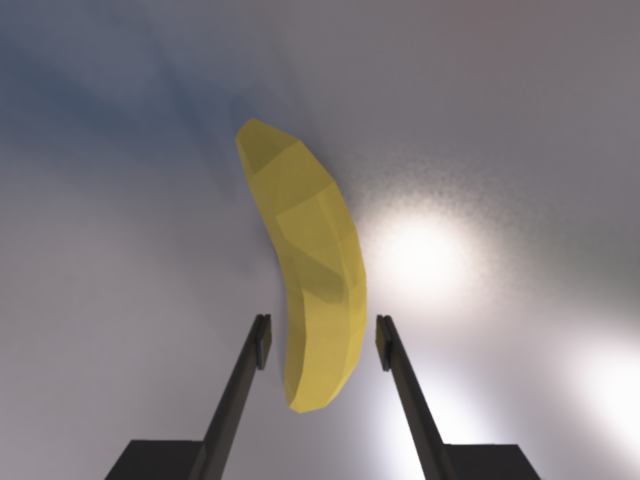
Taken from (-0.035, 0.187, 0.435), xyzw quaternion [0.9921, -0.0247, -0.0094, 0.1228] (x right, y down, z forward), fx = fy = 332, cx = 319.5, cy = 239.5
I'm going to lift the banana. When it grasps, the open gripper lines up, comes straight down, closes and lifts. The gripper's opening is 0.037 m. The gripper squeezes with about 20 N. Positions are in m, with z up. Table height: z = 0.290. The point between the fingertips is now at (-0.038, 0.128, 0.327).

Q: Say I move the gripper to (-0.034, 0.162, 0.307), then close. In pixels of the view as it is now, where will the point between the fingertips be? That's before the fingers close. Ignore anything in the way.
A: (328, 222)

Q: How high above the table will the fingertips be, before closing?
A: 0.017 m

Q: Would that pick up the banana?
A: No
